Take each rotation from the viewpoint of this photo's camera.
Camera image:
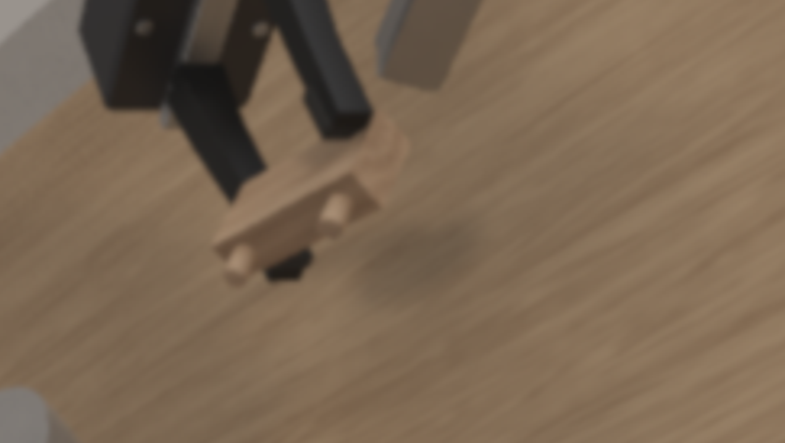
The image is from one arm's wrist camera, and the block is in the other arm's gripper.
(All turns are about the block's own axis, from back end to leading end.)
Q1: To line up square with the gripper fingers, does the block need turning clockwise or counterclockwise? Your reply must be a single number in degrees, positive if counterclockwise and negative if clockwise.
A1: +30

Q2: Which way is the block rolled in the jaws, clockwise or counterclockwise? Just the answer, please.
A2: Clockwise
